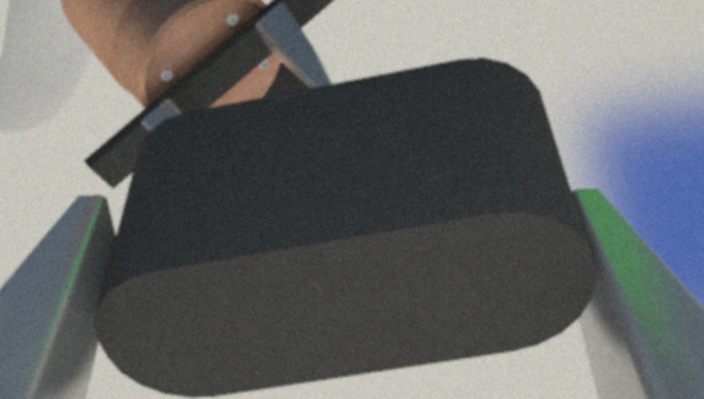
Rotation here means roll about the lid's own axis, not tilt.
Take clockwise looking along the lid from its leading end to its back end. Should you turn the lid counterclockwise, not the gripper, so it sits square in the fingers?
Yes
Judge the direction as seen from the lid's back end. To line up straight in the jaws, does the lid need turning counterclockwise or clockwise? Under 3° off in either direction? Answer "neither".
Clockwise
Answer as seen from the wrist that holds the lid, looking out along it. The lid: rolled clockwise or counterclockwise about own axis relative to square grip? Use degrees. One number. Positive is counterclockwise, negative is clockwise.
12.1
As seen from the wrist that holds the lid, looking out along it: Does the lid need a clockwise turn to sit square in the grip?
Yes
